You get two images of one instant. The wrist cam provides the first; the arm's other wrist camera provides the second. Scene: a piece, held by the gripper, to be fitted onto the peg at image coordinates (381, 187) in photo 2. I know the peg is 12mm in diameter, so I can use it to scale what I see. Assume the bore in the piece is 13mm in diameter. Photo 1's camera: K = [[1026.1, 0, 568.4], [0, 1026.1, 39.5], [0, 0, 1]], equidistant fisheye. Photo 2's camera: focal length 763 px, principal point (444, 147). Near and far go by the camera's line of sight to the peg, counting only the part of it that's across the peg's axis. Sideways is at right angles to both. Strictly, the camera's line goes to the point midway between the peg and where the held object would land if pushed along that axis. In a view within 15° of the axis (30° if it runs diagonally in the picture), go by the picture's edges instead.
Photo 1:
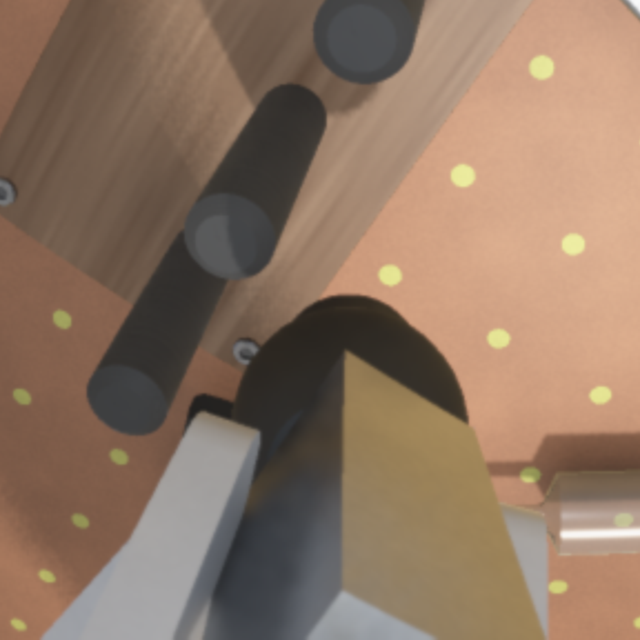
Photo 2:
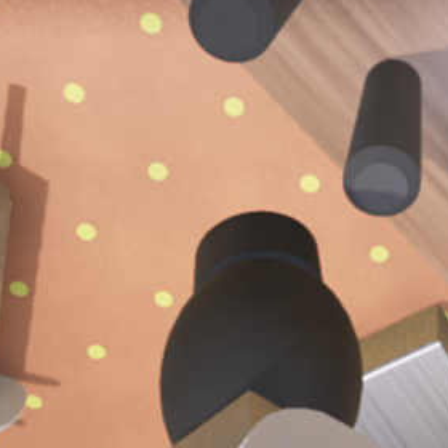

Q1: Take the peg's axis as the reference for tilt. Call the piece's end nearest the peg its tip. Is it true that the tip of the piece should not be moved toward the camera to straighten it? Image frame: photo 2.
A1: Yes

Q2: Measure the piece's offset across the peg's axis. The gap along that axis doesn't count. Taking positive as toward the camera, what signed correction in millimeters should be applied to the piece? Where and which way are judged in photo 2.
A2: +15 mm

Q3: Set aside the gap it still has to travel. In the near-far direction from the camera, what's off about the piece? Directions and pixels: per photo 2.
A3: It's too far from the camera.

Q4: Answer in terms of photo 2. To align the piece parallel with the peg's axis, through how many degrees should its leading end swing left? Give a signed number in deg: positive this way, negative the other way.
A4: -15
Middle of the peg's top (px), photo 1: (225, 244)
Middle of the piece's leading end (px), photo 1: (350, 362)
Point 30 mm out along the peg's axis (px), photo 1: (160, 374)
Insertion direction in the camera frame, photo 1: [-0.08, -0.25, 0.96]
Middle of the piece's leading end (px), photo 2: (257, 257)
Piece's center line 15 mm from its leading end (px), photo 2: (261, 329)
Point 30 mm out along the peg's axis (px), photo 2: (367, 301)
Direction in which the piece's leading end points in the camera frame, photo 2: [-0.23, -0.54, 0.81]
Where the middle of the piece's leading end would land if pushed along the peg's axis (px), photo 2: (261, 249)
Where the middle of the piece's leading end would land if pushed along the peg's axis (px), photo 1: (352, 351)

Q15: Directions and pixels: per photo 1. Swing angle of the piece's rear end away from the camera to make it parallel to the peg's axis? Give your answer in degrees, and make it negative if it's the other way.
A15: 16

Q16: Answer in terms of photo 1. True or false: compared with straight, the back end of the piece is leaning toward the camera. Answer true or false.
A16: true
